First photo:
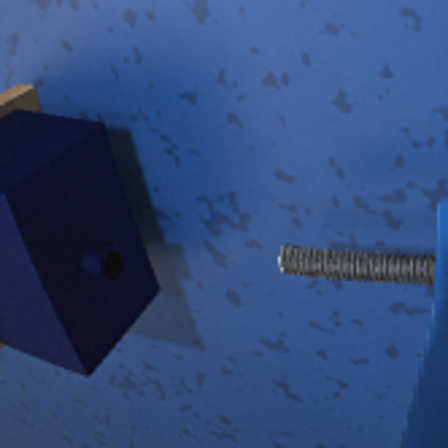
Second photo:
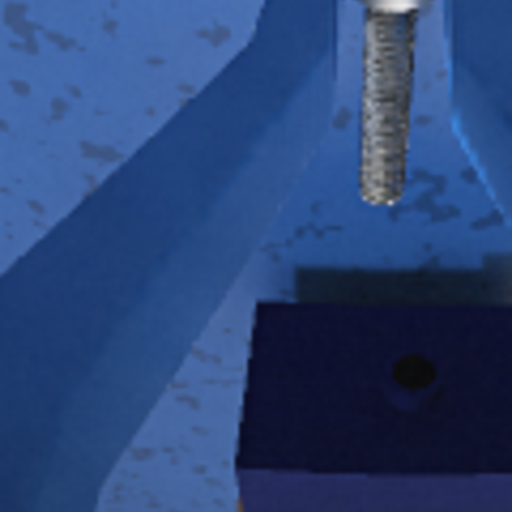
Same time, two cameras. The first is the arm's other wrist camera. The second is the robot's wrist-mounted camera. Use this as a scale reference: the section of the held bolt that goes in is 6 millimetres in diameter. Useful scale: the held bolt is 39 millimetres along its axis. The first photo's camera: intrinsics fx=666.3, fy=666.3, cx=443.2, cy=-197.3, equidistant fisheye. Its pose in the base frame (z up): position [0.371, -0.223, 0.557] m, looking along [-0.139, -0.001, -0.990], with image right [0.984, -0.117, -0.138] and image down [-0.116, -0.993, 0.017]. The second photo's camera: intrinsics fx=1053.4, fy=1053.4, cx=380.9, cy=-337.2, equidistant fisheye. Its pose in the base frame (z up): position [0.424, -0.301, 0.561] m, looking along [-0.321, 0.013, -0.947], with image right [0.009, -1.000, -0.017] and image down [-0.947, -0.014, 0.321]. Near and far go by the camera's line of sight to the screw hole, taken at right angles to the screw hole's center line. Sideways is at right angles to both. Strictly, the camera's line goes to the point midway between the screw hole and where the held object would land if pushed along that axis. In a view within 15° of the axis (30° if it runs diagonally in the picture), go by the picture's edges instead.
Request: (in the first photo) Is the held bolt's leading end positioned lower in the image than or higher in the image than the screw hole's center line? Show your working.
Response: Tip at (284, 259), screw hole at (113, 265)
Gap along the axis ≈ 37.1 mm
Pushed straight in, it lands at (118, 232)
Its miss has a component of 33.3 px up in the image
Scale that way ≈ 4.61 px/mm
Offset = 33.3 / 4.61 = 7.2 mm
Answer: higher

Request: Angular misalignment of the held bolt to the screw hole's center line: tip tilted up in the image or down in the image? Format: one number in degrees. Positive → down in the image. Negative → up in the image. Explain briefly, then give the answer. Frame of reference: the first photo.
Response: Tip at (284, 259)
20 mm back along its center line: (393, 268)
If it were straight, that would be at (393, 266)
The difference has a component of 2.4 px down in the image
At about 5.4 px/mm, that's 2.4 / 5.4 = 0.4 mm
Its back end leans asin(0.4 / 20) = 1° that way, so its tip points up in the image
Answer: -1
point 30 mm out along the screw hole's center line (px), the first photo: (246, 291)
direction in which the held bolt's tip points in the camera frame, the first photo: [-0.99, 0.09, 0.14]
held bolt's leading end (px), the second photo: (381, 189)
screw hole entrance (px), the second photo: (414, 371)
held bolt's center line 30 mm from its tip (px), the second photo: (391, 12)
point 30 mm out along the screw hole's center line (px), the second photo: (420, 252)
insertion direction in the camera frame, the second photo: [-0.01, 0.95, 0.32]
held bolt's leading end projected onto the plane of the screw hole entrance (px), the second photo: (379, 345)
